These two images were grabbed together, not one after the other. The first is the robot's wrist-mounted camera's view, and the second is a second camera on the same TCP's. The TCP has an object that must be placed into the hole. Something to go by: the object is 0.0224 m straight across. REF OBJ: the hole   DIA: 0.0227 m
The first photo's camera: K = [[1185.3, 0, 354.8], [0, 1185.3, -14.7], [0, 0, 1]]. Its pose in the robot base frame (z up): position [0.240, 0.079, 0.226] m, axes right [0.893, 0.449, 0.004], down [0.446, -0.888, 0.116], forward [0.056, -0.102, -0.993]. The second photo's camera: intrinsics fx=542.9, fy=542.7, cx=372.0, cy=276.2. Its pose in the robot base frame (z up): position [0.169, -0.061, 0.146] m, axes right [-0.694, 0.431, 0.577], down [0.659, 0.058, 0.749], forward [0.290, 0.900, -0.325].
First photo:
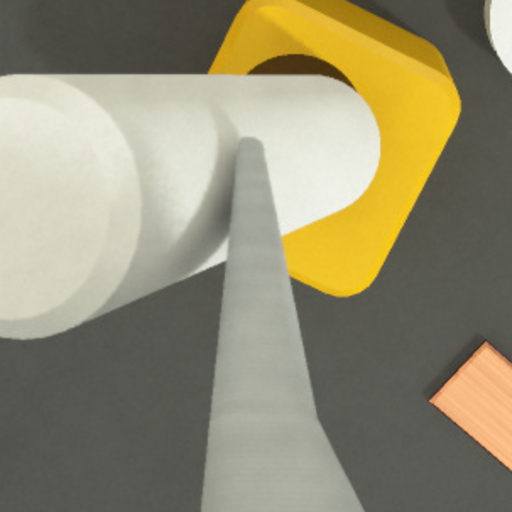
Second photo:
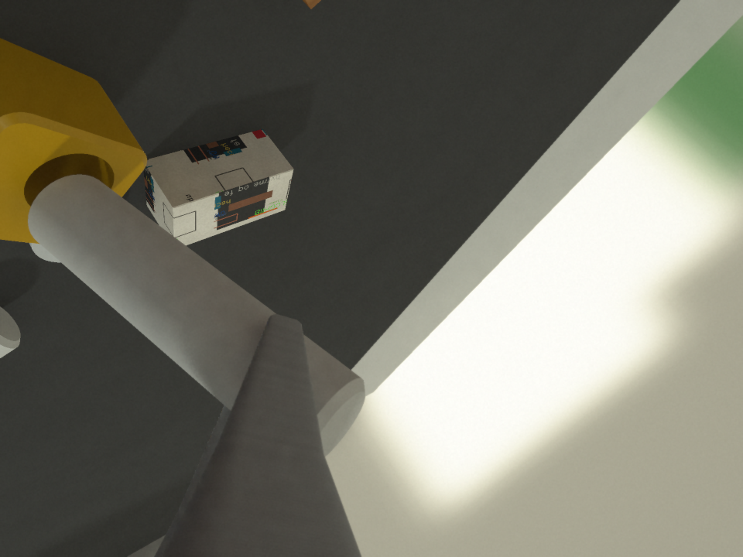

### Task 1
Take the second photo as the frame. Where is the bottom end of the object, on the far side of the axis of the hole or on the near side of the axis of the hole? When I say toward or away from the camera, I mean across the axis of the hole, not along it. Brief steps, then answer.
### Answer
The second photo: leading end at (67,208), hole at (71,185)
The first photo: leading end at (315,144), hole at (295,121)
Let g be the gap along the axis, d the offset away from the second photo's camera, and s the offset to the right in the second photo
s ≈ -3.7 mm
In the second photo it looks 5.0 mm out along the axis: 0.75 g + 0.67 d + 0.01 s = 5.0
In the first photo it looks 3.9 mm across the axis (right is positive): 0.84 d - 0.55 s = 3.9
Solving: g = 4.7 mm, d = 2.2 mm
Answer: far side

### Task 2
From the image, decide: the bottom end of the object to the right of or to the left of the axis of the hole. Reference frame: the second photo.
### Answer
left

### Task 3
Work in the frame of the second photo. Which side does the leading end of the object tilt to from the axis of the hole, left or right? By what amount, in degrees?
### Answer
left, 15°

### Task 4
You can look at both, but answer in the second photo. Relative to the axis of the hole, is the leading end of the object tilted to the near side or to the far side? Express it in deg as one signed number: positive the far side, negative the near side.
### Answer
9
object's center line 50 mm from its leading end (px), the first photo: (204,167)
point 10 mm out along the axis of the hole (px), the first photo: (292,136)
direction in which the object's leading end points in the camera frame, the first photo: [0.24, 0.07, 0.97]
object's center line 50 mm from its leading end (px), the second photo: (191,309)
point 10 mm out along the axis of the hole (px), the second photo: (86,212)
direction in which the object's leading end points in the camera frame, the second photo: [-0.78, -0.52, 0.34]
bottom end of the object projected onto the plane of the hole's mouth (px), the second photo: (60,196)
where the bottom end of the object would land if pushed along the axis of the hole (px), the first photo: (316,137)
